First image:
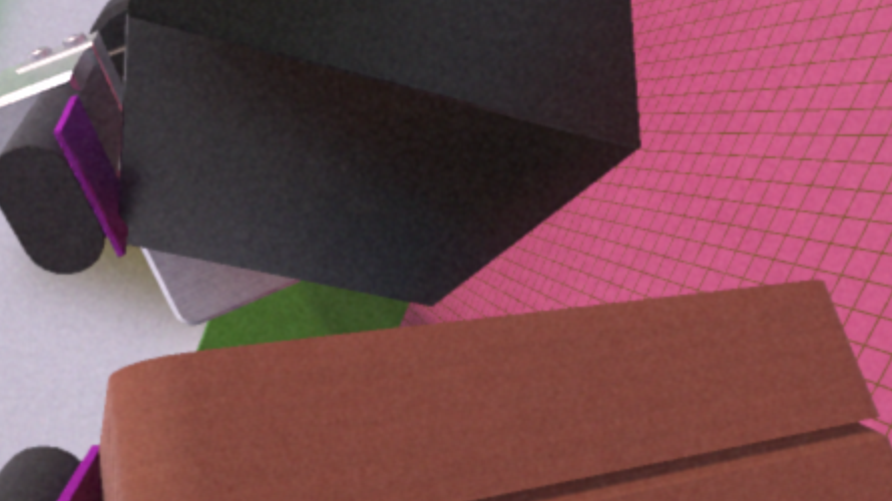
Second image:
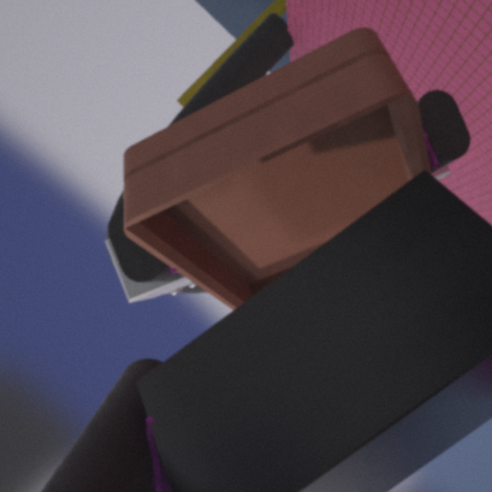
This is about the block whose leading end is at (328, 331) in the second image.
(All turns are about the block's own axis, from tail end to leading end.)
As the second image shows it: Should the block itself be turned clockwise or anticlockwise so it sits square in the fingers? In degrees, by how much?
clockwise, 23°
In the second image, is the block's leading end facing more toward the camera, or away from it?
away
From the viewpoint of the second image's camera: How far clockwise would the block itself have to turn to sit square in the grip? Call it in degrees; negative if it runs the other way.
+23
